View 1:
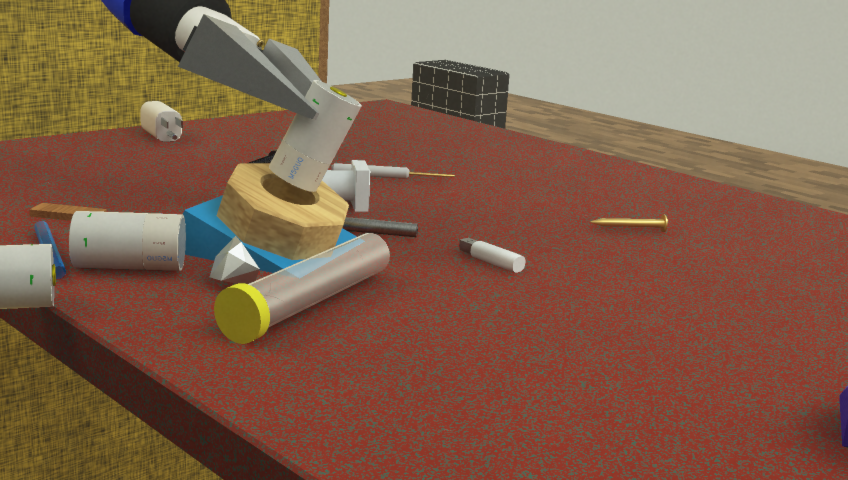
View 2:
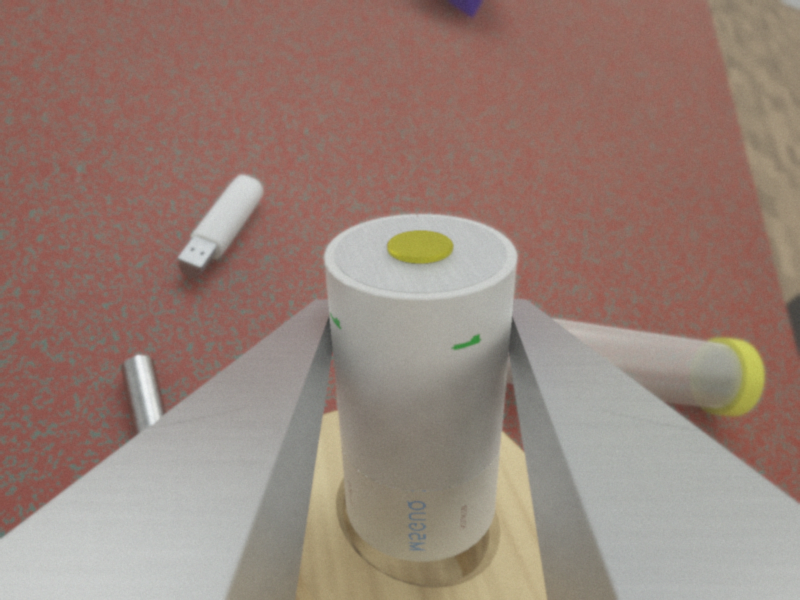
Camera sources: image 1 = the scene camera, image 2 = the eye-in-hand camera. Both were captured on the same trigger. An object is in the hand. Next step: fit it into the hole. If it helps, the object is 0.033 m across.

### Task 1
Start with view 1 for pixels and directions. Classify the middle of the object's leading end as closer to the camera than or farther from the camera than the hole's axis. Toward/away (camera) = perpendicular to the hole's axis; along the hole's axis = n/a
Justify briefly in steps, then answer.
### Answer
View 1: leading end at [292, 178], hole at [290, 189]
View 2: leading end at [420, 498], hole at [419, 511]
Let g be the gap along the axis, d the offset away from view 1's camera, and s the offset to the right in view 1
s ≈ -0.8 mm
In view 1 it looks 6.6 mm out along the axis: 0.91 g + 0.41 d = 6.6
In view 2 it looks 2.6 mm out along the axis: 0.68 g - 0.59 d + 0.43 s = 2.6
Solving: g = 6.3 mm, d = 2.2 mm
Answer: Farther
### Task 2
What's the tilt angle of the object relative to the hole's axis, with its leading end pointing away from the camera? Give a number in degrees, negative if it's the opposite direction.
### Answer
-11
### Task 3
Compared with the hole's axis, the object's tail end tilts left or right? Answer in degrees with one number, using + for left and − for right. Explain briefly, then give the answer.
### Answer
Leading end at [292, 178]
50 mm back along its center line: [329, 108]
If it were straight, that would be at [317, 107]
The difference has a component of 11.5 px right
At about 1.66 px/mm, that's 11.5 / 1.66 = 6.9 mm
Its tail end leans asin(6.9 / 50) = 8° that way, so its leading end points left
Answer: -8
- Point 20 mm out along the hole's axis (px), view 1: [300, 161]
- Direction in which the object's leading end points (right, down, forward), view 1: [-0.48, 0.85, 0.21]
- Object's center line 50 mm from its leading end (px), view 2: [420, 304]
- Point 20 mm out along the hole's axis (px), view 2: [440, 447]
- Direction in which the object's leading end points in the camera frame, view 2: [0.02, 0.86, 0.50]
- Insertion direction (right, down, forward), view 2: [-0.22, 0.84, 0.49]
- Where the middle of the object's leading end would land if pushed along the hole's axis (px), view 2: [414, 517]
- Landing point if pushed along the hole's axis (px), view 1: [289, 187]
